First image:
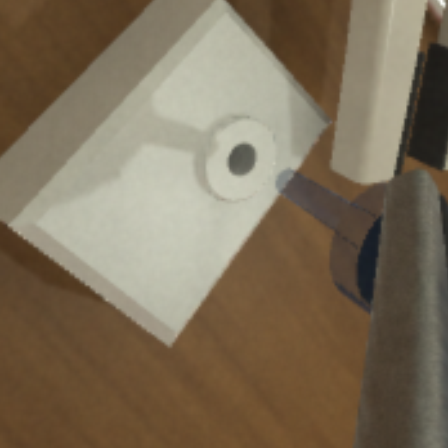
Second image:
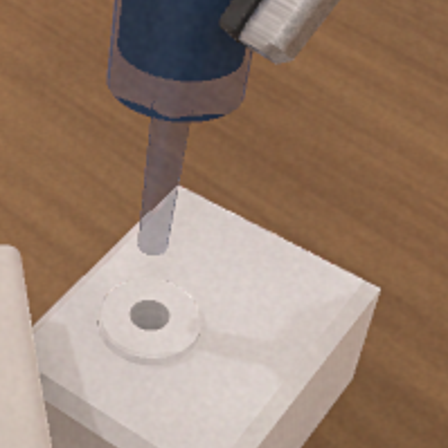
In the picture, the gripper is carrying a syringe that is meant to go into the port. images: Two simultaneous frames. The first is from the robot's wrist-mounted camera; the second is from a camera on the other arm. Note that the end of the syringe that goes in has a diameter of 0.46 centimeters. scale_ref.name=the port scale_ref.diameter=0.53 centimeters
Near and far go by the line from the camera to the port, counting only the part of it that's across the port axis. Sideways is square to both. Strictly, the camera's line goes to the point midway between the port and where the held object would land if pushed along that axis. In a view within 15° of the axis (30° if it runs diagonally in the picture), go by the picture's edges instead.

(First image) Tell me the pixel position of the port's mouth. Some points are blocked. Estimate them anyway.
(242, 159)
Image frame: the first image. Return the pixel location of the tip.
(286, 180)
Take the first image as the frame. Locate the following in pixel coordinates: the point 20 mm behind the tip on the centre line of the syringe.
(362, 229)
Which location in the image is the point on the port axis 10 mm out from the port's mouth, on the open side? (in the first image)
(277, 171)
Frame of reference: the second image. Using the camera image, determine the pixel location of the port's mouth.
(149, 315)
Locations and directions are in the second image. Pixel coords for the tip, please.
(152, 246)
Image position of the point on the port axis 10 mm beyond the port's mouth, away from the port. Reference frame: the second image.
(154, 264)
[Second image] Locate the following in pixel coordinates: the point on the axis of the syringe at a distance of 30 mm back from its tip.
(182, 35)
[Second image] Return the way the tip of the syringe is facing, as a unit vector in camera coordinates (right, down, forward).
[-0.04, 0.78, 0.62]
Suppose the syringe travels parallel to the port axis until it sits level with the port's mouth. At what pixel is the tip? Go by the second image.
(146, 308)
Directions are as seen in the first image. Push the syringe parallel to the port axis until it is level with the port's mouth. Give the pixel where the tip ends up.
(243, 166)
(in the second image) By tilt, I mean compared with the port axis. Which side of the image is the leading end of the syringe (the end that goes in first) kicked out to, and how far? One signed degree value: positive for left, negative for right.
2°
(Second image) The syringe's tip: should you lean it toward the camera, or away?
away
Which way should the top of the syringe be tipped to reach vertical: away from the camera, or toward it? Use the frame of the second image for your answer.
toward
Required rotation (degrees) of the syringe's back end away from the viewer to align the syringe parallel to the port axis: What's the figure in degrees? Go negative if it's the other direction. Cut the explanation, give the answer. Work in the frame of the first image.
1
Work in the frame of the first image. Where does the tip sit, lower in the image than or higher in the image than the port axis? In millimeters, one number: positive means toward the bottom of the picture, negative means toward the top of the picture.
0.9
